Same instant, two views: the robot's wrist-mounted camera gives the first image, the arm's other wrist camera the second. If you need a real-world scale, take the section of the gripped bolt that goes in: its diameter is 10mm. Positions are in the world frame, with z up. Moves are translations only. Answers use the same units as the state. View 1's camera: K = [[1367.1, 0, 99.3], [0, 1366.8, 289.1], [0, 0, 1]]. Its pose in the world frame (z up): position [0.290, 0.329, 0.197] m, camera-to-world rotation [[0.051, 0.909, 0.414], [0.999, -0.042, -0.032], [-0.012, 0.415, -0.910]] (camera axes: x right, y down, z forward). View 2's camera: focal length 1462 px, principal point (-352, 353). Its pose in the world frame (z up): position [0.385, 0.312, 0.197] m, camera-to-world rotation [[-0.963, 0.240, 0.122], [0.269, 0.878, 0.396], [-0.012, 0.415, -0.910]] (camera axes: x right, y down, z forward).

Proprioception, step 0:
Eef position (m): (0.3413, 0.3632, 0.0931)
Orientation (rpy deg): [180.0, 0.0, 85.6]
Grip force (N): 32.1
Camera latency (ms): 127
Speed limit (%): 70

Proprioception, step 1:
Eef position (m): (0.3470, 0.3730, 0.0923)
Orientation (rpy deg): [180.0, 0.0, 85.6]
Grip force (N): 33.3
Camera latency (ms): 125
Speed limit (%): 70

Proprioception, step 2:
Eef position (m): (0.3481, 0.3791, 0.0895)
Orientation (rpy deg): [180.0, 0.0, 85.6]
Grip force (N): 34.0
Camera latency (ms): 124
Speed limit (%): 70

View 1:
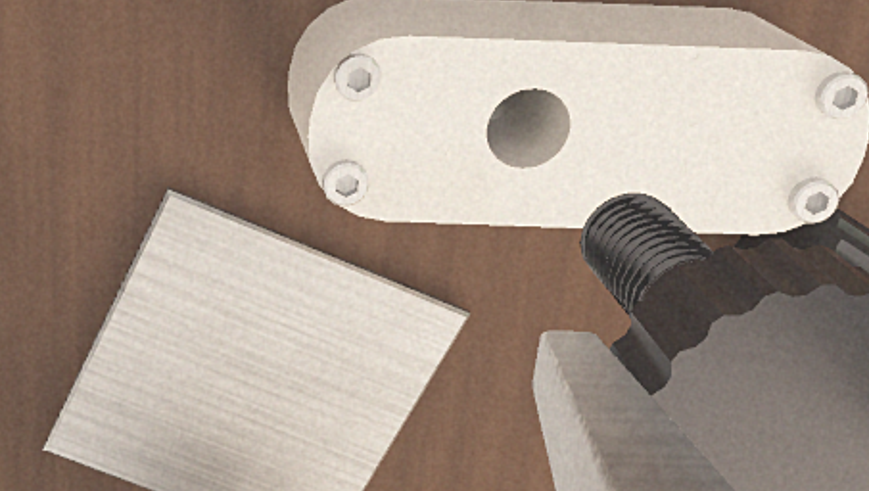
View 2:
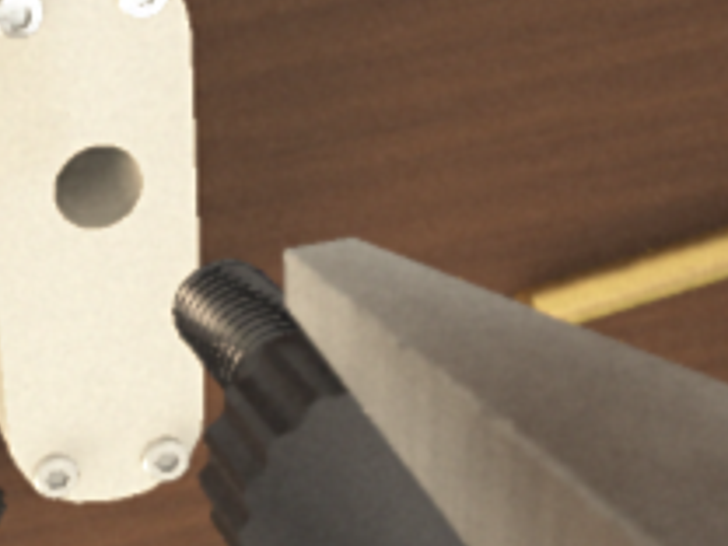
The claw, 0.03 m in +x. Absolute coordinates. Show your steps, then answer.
Now at (0.3481, 0.3791, 0.0895)
Move by (0.0300, 0.0000, 0.0000)
x: 0.3481 + 0.0300 = 0.3781
y: 0.3791 + 0.0000 = 0.3791
z: 0.0895 + 0.0000 = 0.0895
Answer: (0.3781, 0.3791, 0.0895)
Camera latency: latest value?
124 ms
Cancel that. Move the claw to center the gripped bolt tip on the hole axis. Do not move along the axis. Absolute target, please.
(0.3495, 0.3799, 0.0895)
